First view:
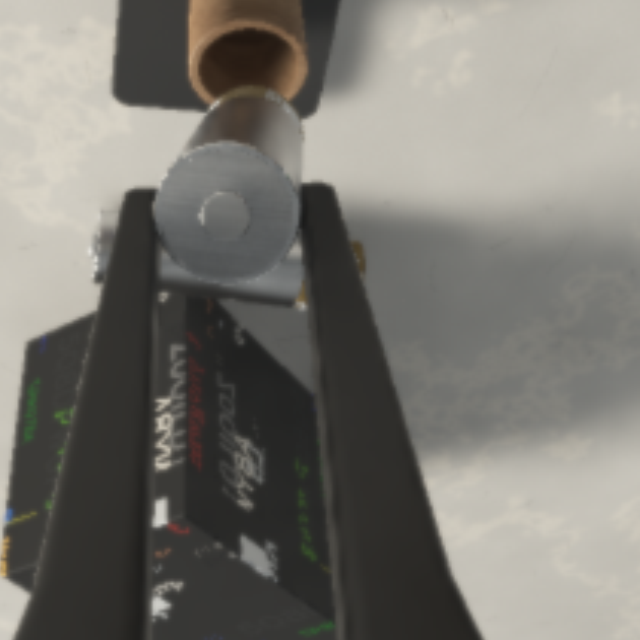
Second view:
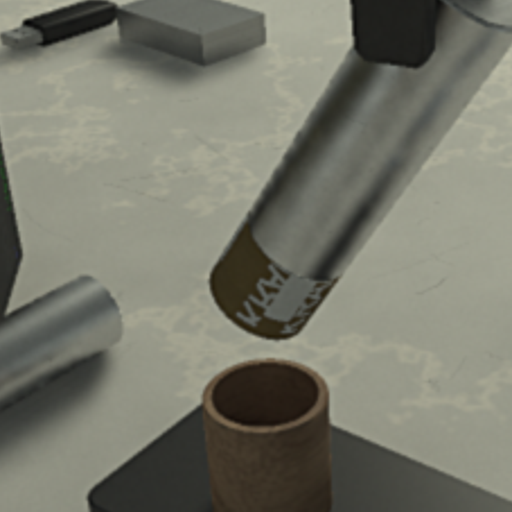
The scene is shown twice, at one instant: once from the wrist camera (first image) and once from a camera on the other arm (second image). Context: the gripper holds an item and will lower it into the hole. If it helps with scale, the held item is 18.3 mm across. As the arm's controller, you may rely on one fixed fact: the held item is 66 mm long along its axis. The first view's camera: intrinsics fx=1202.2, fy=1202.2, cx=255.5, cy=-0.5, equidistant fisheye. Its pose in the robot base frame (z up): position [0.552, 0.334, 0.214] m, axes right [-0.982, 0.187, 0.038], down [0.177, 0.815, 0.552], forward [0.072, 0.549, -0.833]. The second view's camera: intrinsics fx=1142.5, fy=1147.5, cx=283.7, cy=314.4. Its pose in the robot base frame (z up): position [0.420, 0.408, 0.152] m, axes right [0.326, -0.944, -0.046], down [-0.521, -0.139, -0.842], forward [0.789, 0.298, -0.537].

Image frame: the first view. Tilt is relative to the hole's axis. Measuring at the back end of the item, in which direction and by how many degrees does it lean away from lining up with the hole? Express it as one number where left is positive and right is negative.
+3°
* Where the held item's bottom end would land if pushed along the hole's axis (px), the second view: x=263, y=393
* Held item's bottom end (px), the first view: x=252, y=136
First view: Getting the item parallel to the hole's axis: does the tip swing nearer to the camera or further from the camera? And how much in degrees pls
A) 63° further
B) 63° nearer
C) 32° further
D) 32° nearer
D
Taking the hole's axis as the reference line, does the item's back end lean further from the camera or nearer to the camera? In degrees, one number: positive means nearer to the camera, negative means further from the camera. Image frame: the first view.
32
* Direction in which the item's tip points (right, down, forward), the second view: [-0.45, 0.63, 0.63]
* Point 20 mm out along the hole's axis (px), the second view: x=258, y=297
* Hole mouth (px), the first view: x=248, y=69
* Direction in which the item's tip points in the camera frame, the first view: [0.05, -0.04, 1.00]
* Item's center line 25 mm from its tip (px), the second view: x=328, y=195
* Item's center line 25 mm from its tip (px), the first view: x=244, y=160
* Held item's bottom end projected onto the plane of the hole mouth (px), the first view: x=249, y=70
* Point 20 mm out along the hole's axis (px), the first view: x=252, y=137
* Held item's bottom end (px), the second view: x=257, y=299
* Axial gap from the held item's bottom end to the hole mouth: 19.7 mm
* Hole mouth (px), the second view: x=265, y=393
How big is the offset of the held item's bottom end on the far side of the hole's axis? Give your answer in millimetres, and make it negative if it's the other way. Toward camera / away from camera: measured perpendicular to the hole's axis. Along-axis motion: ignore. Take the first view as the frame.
0.2
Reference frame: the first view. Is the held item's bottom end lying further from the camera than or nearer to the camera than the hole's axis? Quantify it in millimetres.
Further, 0.2 mm
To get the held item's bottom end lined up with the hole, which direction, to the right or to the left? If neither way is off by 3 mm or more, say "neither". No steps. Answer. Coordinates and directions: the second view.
neither
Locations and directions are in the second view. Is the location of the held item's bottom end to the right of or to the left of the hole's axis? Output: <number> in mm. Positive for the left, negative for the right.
0.2
